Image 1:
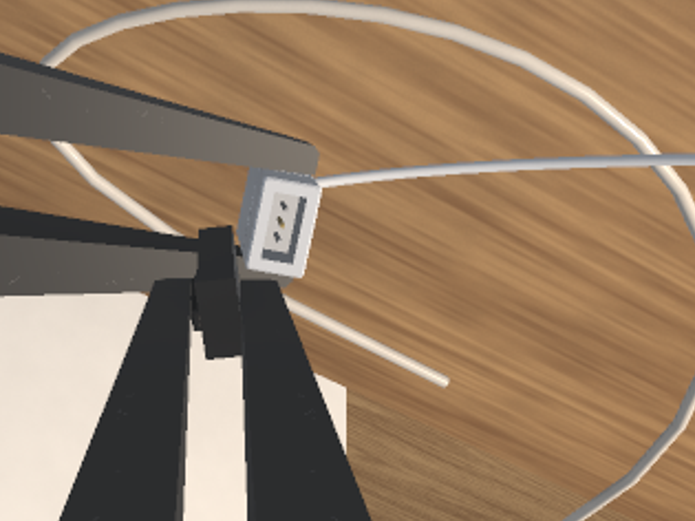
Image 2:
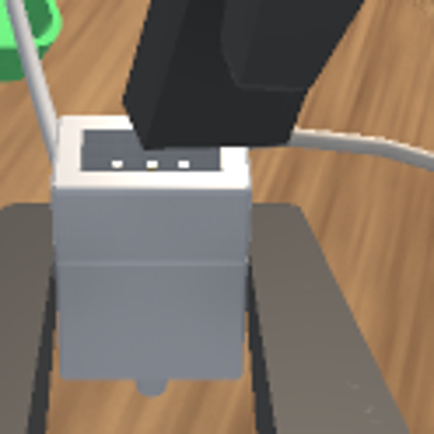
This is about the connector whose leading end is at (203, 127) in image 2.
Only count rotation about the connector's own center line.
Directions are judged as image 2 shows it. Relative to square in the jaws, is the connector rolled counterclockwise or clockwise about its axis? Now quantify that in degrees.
counterclockwise, 7.3°
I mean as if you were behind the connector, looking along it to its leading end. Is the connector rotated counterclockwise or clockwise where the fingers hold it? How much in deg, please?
counterclockwise, 7.3°
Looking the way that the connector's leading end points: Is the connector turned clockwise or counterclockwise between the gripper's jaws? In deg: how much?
counterclockwise, 7.3°
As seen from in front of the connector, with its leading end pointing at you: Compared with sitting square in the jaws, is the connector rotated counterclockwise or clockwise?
clockwise
